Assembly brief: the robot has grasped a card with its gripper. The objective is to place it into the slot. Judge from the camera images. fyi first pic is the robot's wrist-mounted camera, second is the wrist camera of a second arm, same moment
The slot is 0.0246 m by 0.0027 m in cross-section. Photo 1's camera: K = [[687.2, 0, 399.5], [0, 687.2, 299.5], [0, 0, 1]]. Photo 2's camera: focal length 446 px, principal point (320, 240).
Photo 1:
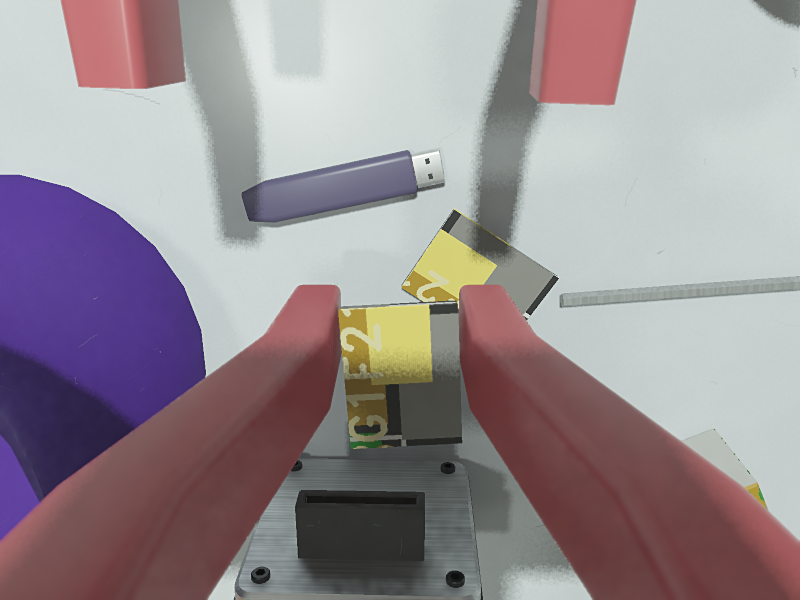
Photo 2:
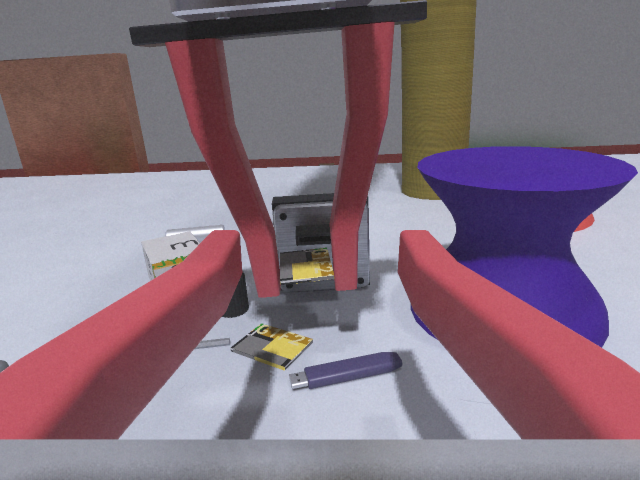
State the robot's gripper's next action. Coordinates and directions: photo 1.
Tilt the card's tail end 3 degrees right, pivoting on its leading end. Move the card 10.1 mm left and 0.6 mm towards the camera. Then push it straight in.
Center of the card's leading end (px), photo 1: (406, 444)
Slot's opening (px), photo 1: (360, 498)
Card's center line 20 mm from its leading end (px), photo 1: (401, 359)
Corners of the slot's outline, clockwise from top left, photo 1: (306, 493), (416, 495), (416, 503), (304, 501)
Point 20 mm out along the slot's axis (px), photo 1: (359, 418)
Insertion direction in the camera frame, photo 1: [0.00, 0.94, 0.33]
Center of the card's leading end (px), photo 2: (303, 251)
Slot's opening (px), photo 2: (322, 238)
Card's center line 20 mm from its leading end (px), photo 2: (305, 268)
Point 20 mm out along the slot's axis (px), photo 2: (323, 253)
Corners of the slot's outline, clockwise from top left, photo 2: (299, 237), (345, 235), (345, 239), (299, 242)
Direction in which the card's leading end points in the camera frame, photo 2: [-0.08, -0.37, 0.93]
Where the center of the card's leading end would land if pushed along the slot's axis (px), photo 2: (303, 242)
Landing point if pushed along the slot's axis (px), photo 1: (406, 496)
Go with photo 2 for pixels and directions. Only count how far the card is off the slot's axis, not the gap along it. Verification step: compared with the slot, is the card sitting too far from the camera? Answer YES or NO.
YES
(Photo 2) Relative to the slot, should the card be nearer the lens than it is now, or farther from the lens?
Nearer
